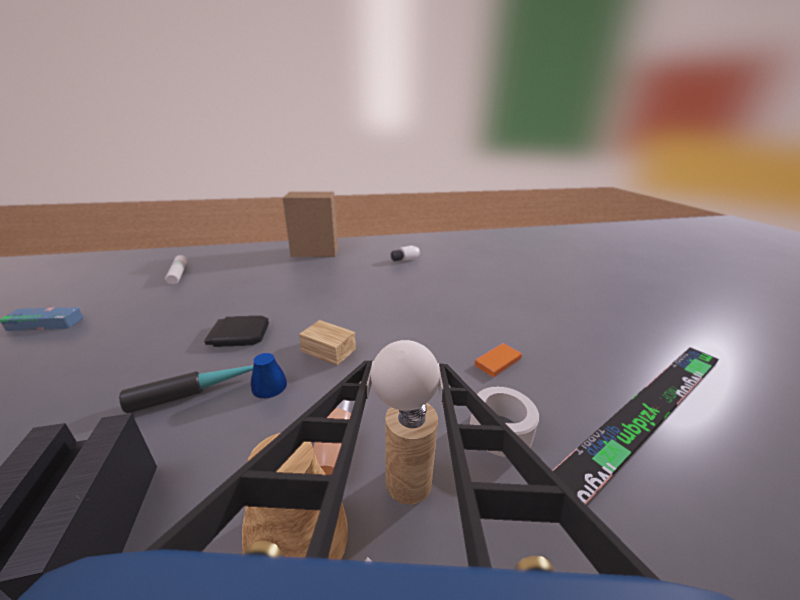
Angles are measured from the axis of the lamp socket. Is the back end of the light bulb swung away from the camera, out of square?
No

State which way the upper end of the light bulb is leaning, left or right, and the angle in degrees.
Left, 8 degrees

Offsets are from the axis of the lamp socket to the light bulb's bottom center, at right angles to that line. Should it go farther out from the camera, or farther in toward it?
Farther out from the camera, 5 mm.

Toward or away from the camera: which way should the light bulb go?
Away from the camera
